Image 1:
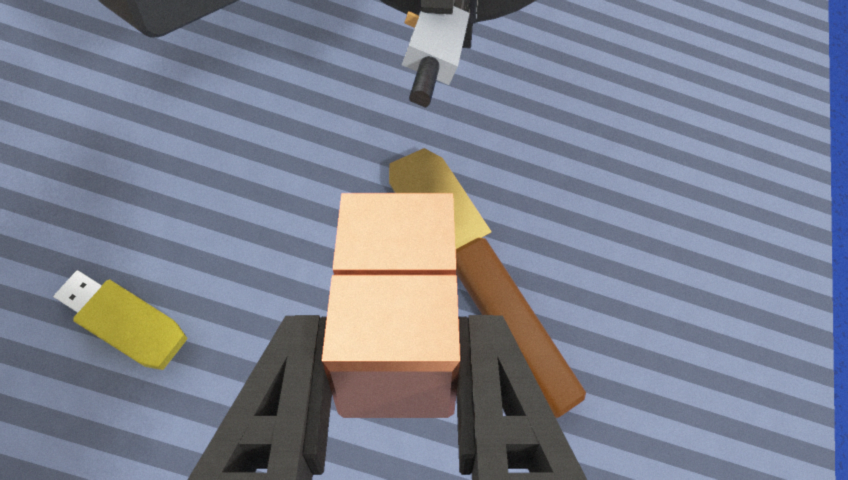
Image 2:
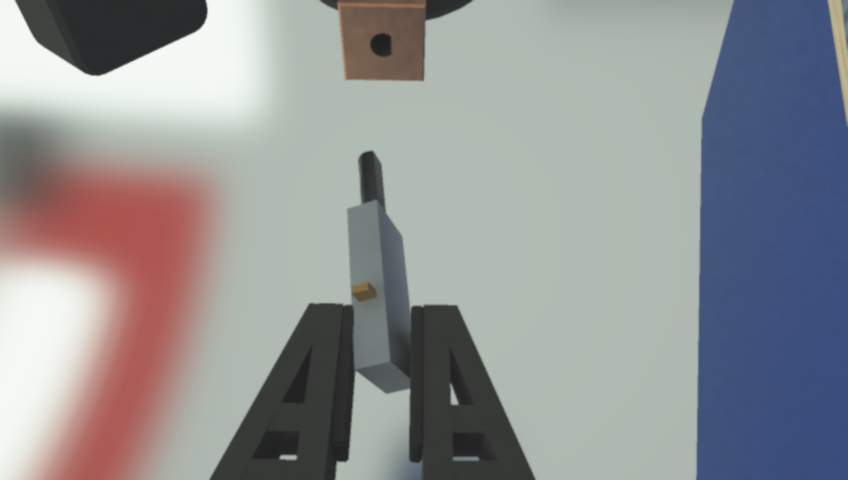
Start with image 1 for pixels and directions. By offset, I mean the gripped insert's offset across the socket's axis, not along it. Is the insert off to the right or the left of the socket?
It's off to the right.
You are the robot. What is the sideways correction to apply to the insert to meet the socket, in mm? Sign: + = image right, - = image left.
-3 mm
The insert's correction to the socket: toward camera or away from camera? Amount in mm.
Away from camera, 1 mm.
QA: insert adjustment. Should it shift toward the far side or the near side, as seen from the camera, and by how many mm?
Far side, 1 mm
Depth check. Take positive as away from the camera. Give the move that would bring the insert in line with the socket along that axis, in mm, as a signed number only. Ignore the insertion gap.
+1
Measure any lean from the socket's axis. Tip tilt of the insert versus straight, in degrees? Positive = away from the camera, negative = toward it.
-6°
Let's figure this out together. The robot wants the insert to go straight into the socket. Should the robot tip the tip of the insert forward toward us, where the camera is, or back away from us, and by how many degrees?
Back away from us, 6 degrees.
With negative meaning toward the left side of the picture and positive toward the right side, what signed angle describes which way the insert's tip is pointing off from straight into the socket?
-9°
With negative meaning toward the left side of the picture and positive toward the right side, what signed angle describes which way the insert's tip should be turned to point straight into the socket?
+9°
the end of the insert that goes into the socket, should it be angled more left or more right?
right
